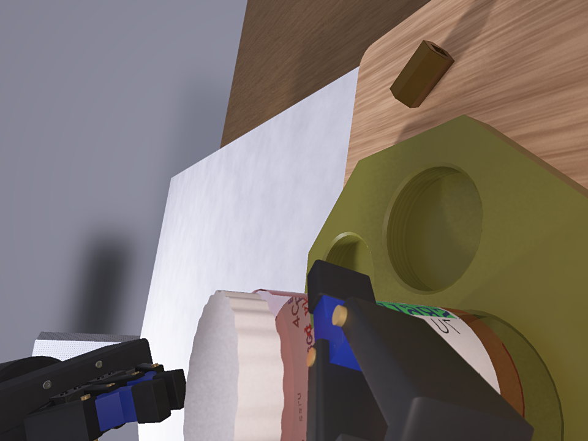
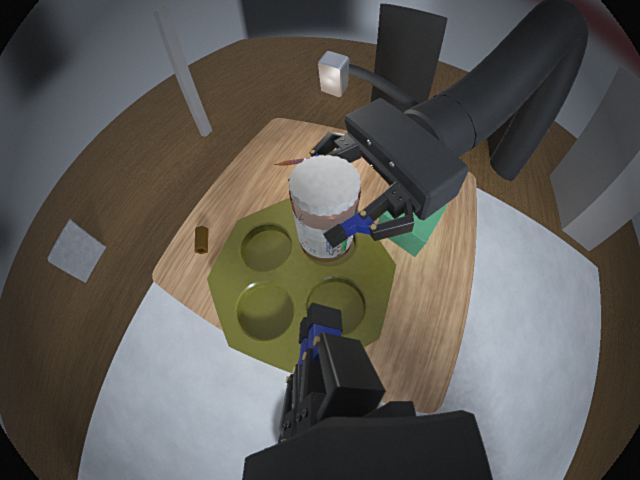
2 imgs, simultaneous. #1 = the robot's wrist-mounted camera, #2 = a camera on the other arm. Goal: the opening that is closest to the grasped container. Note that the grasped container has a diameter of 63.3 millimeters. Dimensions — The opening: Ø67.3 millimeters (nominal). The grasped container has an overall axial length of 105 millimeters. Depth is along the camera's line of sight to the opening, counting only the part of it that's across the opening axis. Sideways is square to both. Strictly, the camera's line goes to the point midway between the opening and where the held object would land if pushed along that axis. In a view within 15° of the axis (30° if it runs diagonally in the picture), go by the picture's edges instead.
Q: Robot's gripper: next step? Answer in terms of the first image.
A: Shift the grasped container 4 mm down in the image and 2 mm towards the camera. Then push it straight in.
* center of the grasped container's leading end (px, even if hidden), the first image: (454, 385)
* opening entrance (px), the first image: (473, 396)
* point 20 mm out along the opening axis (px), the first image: (438, 397)
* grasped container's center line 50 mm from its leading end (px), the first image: (356, 387)
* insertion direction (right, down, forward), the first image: [0.89, 0.18, 0.42]
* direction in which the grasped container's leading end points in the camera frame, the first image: [0.89, 0.18, 0.42]
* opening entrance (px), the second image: (329, 240)
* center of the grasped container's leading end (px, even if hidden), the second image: (325, 238)
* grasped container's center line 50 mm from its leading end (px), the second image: (325, 215)
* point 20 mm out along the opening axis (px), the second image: (329, 232)
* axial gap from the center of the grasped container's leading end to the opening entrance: 8 mm
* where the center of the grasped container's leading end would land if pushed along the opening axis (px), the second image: (325, 241)
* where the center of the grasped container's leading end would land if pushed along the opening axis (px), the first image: (467, 385)
